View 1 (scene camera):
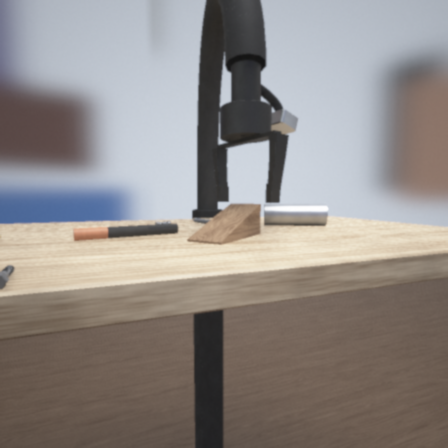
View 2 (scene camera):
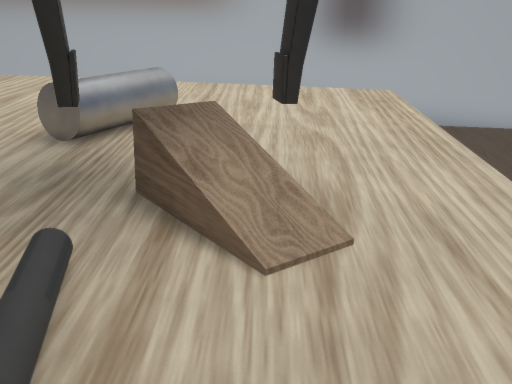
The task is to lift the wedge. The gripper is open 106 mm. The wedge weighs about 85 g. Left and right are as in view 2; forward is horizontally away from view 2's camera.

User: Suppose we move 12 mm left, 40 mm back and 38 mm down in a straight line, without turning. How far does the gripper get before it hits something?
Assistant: About 37 mm
